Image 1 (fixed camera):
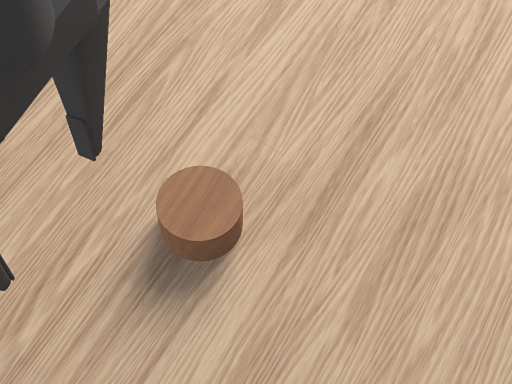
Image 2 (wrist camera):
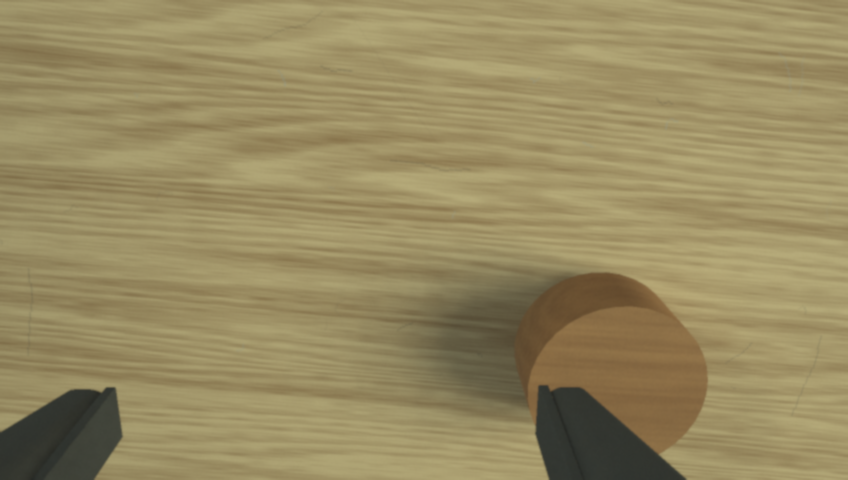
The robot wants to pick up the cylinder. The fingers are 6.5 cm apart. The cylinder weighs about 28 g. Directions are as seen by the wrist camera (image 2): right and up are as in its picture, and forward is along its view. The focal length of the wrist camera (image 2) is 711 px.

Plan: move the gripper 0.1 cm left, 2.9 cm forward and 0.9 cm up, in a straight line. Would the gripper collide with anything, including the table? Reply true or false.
false
